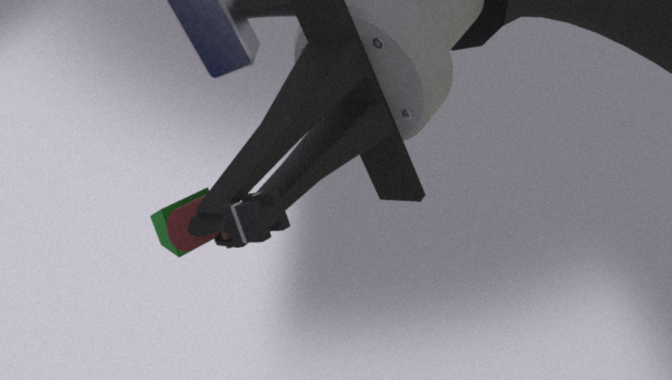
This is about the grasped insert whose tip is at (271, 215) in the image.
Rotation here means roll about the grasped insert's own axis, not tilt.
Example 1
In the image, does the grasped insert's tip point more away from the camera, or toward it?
toward

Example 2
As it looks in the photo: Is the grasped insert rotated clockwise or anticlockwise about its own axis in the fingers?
clockwise
